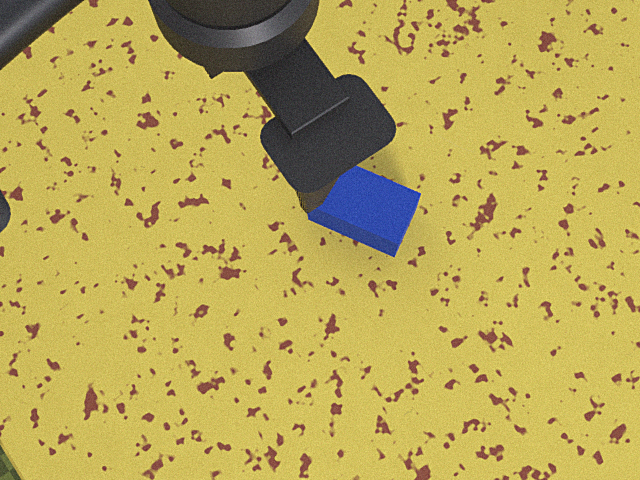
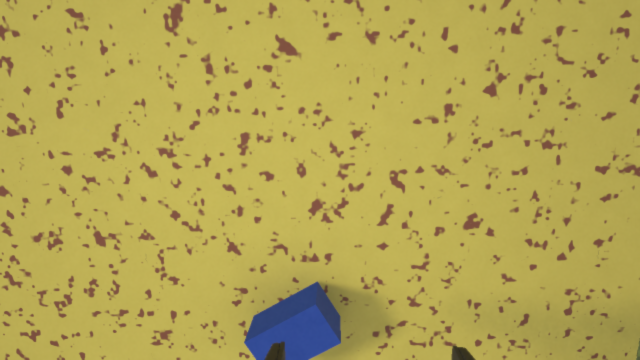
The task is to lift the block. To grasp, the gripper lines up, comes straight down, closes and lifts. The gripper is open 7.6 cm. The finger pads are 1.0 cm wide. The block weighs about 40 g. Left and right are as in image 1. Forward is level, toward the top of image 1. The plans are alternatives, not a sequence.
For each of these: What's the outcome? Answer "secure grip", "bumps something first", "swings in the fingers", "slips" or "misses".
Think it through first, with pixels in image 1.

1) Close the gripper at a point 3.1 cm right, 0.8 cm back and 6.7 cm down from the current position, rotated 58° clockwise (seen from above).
Open fingertips: [300, 257] and [357, 133]
Their height above the table: 1.2 cm
Way in: clear.
The fingers overlap it by 1.7 cm from their tips.
Width at the pads: 2.9 cm
Once gripped, the pads press on it head-on.
Weight: about 40 g
Center of mass: [363, 206], 1.9 cm horizontally from the middle of where it's gripped
The pads can hold that.
Answer: secure grip

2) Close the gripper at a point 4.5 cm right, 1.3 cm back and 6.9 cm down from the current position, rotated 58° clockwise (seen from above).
Open fingertips: [326, 268] and [382, 144]
Their height above the table: 1.0 cm
Way in: clear.
The fingers overlap it by 1.9 cm from their tips.
Width at the pads: 2.9 cm
Once gripped, the pads press on it head-on.
Weight: about 40 g
Center of mass: [363, 206], 0.5 cm horizontally from the middle of where it's gripped
The pads can hold that.
Answer: secure grip

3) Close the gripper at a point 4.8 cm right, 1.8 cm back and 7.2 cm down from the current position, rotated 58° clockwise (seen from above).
Open fingertips: [332, 278] and [388, 154]
Their height above the table: 0.7 cm
Way in: clear.
The fingers overlap it by 2.2 cm from their tips.
Width at the pads: 2.9 cm
Once gripped, the pads press on it head-on.
Weight: about 40 g
Center of mass: [363, 206], 0.1 cm horizontally from the middle of where it's gripped
The pads can hold that.
Answer: secure grip

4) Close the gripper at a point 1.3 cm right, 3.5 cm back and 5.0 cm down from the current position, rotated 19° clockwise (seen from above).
Open fingertips: [275, 168] and [312, 306]
Their height above the table: 2.9 cm
Way in: clear.
Between the pads: nothing. They close 0.6 cm to the side of it.
Answer: misses

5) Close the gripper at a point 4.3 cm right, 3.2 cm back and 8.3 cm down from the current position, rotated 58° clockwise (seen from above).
Open fingertips: [322, 307] and [378, 184]
Their height above the table: -0.4 cm
Way in: a finger hits the table at [328, 312].
Answer: bumps something first
